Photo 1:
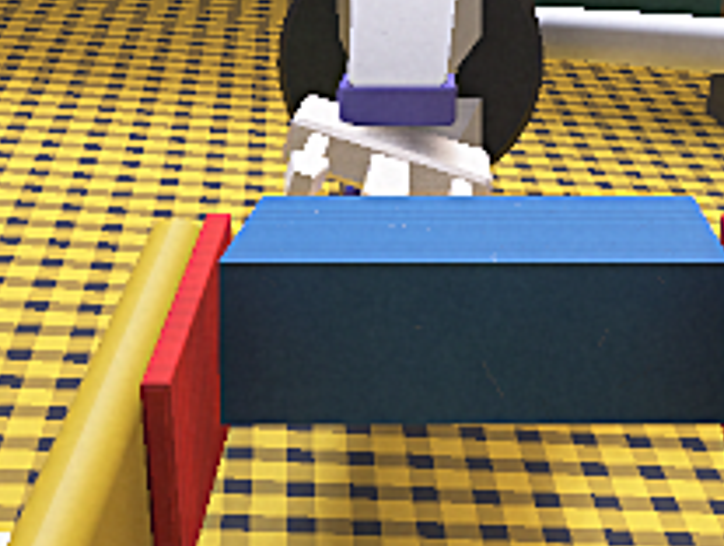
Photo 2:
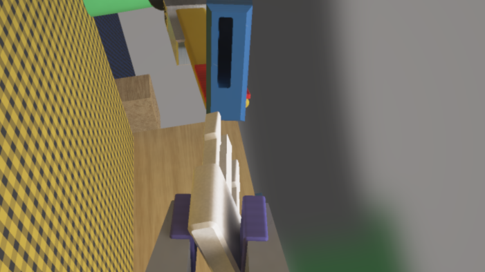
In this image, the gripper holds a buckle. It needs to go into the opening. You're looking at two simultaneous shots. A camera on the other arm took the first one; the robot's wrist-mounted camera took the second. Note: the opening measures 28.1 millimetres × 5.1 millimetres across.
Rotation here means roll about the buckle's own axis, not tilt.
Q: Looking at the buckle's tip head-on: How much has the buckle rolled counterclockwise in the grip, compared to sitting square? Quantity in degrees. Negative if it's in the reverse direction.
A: -18.3

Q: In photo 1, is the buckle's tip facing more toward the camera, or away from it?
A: toward

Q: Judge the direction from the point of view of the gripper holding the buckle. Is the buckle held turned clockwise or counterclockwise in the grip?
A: counterclockwise
